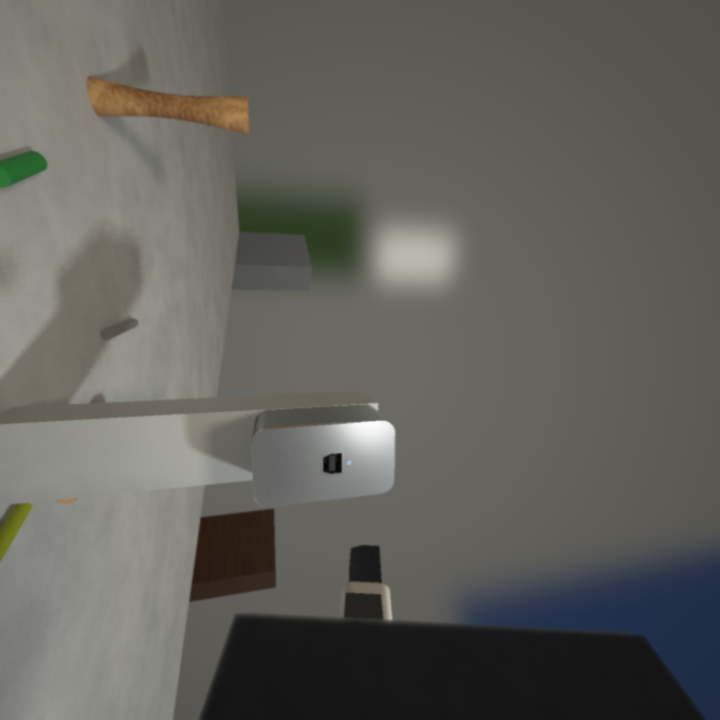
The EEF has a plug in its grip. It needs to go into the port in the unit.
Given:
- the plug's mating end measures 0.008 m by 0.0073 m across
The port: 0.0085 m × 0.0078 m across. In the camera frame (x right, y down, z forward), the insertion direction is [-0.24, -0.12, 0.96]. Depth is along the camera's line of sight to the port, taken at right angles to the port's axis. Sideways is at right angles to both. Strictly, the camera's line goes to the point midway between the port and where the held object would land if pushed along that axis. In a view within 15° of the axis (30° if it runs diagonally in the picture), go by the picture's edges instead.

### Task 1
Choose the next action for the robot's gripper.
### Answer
Tilt the plug's rear end 16° to the right and 5° nearer to the camera, pivoting on its tip. Twist it 3° anticlockwise, as seen from its rear end. Shift the plug 1.8 mm to the right and 2.0 mm nearer to the camera. Then push it straight in.
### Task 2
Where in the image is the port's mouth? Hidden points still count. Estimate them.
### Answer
(332, 463)
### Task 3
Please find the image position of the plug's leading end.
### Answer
(364, 556)
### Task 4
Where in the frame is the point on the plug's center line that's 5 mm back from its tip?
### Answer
(364, 573)
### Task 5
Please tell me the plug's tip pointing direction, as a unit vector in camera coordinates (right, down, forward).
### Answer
[0.00, -0.29, 0.96]
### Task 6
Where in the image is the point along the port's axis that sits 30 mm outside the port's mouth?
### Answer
(347, 500)
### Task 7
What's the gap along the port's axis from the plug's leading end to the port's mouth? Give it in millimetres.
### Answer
54.6 mm
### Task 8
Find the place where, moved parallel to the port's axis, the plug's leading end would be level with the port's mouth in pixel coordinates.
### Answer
(330, 469)
